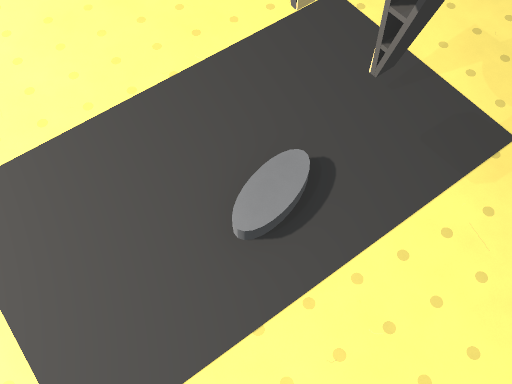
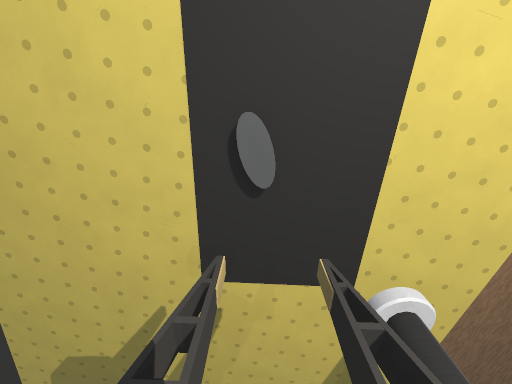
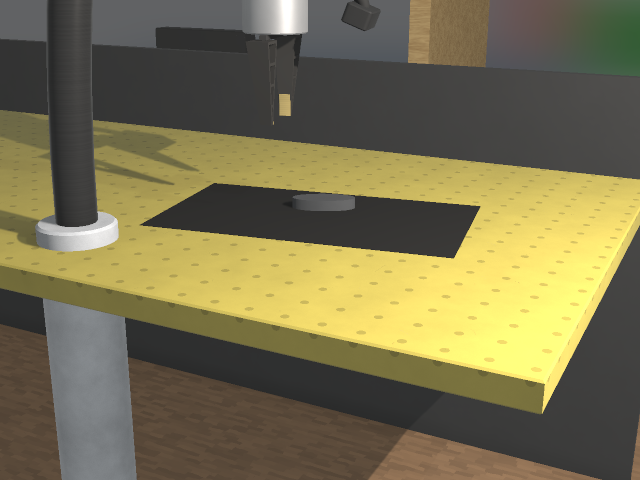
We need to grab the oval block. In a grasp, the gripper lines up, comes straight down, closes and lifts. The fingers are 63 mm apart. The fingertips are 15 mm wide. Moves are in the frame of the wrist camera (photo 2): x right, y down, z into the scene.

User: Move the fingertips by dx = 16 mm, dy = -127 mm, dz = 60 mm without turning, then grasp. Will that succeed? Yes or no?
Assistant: No

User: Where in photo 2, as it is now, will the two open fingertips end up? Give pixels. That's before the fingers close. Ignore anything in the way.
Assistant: [251, 112] and [316, 113]
